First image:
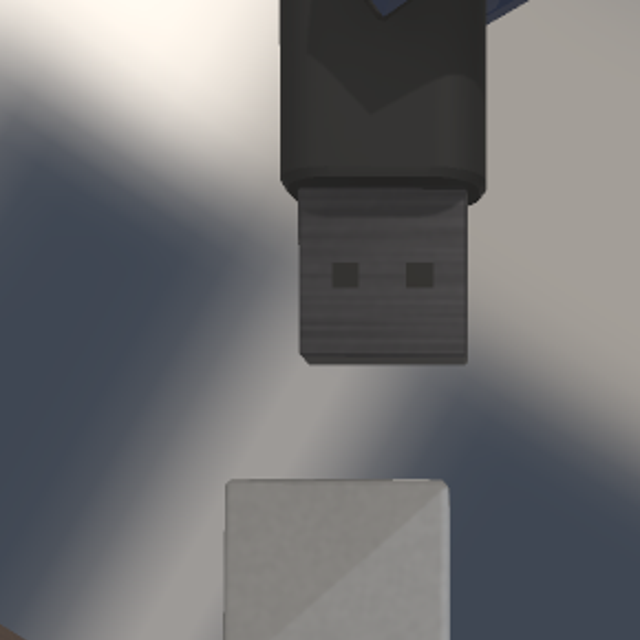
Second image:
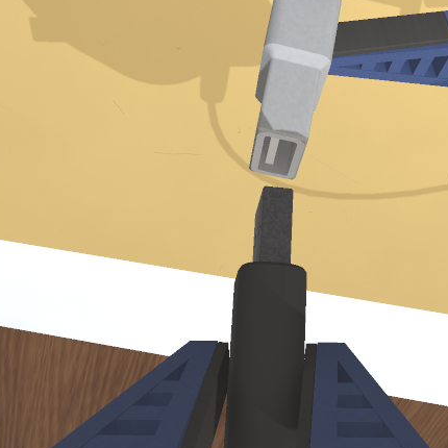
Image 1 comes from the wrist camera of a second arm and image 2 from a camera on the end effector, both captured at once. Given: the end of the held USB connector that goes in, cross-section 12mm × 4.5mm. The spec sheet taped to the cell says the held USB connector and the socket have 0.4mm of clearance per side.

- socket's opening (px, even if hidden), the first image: (341, 489)
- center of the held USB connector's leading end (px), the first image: (385, 361)
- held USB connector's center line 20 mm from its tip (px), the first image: (384, 81)
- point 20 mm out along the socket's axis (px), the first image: (343, 221)
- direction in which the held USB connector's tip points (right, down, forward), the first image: [0.00, 1.00, 0.05]
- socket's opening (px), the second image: (276, 156)
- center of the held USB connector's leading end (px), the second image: (273, 201)
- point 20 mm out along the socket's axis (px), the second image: (254, 271)
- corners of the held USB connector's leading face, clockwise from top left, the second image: (263, 185), (293, 188), (282, 216), (255, 214)
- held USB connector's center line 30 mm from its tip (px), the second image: (264, 396)
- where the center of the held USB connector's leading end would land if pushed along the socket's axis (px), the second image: (283, 149)
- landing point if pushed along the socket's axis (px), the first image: (384, 487)
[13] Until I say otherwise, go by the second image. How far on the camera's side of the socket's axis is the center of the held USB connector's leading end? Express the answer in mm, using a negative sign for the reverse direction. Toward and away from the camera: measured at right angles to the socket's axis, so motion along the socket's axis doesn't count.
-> 3.1
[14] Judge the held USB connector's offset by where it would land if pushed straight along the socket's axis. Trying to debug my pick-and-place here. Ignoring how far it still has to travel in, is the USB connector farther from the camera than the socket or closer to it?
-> Closer
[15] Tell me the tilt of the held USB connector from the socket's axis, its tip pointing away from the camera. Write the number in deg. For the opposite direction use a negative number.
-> -0.3
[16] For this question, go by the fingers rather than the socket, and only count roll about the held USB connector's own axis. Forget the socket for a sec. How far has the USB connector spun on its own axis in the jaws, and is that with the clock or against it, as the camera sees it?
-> 11.7 degrees with the clock
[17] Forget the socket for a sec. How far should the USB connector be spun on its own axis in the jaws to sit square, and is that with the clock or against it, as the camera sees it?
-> 11.7 degrees against the clock
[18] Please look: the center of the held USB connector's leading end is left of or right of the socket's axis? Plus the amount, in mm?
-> right, 0.8 mm
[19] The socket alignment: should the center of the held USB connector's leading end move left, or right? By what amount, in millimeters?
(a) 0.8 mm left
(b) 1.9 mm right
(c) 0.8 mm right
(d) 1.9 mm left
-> a
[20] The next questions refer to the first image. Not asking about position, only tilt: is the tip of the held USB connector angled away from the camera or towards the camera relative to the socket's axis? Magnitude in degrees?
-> away, 7.3°
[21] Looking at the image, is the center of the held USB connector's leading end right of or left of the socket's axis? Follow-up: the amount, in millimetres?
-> right, 3.1 mm
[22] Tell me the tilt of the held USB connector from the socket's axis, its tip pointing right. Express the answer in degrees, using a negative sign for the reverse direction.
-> 0.6
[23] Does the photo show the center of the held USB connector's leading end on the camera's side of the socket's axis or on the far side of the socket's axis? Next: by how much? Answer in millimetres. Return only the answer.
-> camera's side, 1.0 mm
